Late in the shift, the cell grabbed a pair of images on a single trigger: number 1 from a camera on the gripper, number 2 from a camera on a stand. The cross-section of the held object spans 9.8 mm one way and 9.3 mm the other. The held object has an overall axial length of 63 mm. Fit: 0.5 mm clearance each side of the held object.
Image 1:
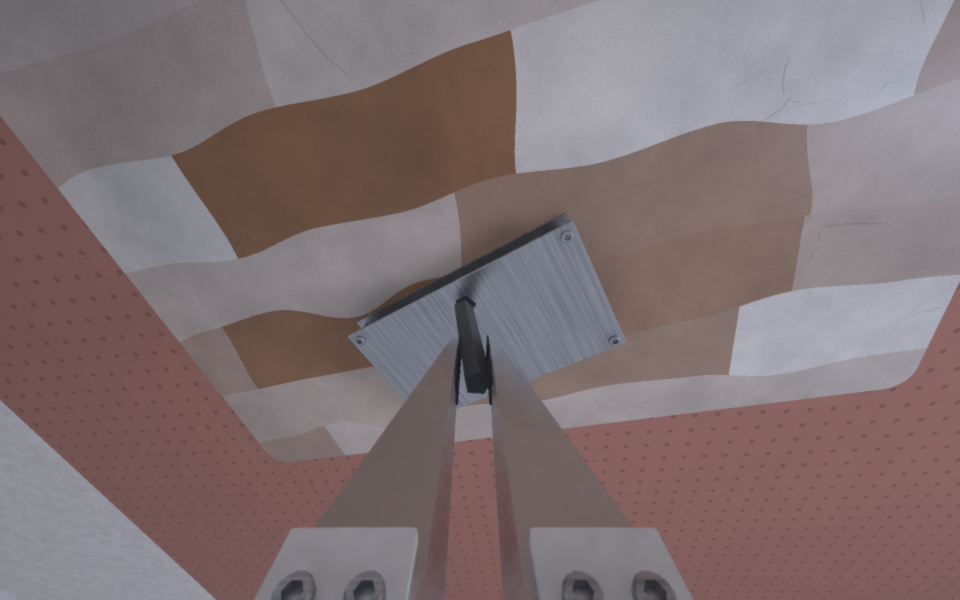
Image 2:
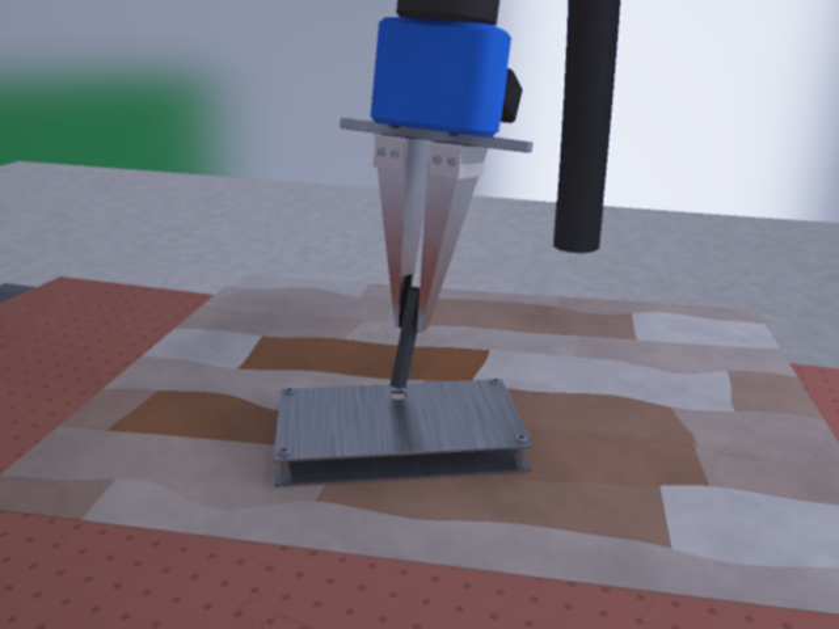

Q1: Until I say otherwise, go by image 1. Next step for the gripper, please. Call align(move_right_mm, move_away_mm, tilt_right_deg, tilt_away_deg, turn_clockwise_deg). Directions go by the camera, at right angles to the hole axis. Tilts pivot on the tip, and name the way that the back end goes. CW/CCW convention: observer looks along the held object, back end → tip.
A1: align(0.9, 1.2, -8, 6, -3)

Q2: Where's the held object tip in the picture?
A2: [463, 308]

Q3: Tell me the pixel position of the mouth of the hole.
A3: [465, 305]

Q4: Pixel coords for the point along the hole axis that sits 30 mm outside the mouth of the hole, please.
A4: [460, 337]

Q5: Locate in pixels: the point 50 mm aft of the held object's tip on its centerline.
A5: [473, 363]

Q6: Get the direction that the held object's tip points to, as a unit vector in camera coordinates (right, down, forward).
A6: [-0.11, -0.40, 0.91]

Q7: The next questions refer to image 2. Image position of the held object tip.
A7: [397, 385]

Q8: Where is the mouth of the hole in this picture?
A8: [398, 394]

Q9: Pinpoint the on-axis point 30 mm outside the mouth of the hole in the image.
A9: [397, 349]

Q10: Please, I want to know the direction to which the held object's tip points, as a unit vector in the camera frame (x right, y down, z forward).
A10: [-0.19, 0.91, 0.36]

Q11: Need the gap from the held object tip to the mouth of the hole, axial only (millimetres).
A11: 6 mm

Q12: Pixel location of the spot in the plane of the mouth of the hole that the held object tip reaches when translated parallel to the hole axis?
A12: [397, 393]

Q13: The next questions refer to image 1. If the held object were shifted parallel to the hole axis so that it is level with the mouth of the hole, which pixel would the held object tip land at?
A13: [463, 303]

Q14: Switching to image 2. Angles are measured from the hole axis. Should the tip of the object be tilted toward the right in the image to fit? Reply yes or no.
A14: yes

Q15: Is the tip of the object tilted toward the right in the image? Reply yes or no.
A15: no

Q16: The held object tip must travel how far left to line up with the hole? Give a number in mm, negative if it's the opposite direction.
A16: 0
